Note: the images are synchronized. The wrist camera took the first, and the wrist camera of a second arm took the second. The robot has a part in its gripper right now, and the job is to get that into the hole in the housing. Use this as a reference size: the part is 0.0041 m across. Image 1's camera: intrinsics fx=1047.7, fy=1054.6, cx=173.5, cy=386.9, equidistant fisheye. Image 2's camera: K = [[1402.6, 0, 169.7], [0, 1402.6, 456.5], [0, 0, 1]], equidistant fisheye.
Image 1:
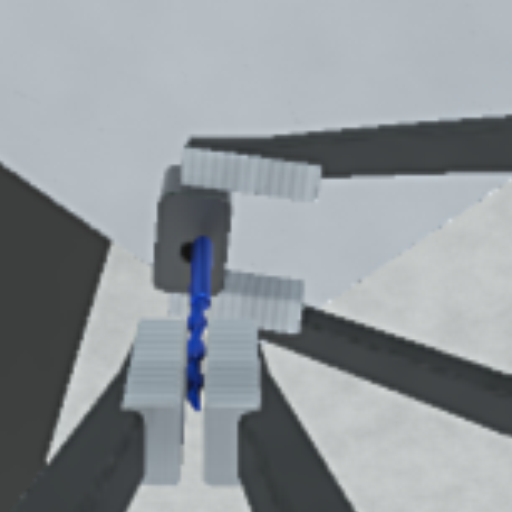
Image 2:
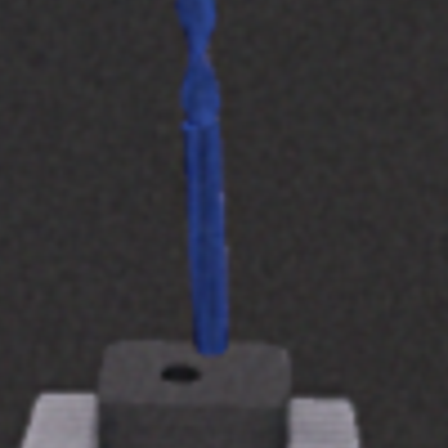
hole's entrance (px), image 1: (191, 252)
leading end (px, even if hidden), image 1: (202, 244)
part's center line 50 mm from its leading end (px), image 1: (196, 361)
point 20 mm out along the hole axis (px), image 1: (188, 288)
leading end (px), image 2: (211, 350)
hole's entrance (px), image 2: (181, 371)
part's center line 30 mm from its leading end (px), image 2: (200, 106)
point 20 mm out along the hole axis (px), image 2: (181, 217)
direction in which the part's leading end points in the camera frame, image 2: [0.05, 0.84, 0.54]
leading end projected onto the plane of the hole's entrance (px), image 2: (211, 381)
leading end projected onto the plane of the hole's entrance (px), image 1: (203, 237)
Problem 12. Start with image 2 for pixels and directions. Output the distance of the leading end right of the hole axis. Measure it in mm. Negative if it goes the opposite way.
+3.6
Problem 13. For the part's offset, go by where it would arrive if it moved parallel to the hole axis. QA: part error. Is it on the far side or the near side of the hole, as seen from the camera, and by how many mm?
Near side, 2.2 mm
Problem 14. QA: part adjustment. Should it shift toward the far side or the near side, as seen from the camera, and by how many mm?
Far side, 2.2 mm
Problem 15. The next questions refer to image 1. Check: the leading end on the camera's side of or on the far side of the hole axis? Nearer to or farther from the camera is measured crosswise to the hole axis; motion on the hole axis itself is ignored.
camera's side
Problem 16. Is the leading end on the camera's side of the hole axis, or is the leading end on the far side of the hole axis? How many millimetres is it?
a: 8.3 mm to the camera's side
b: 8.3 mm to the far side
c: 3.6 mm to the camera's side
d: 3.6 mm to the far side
c
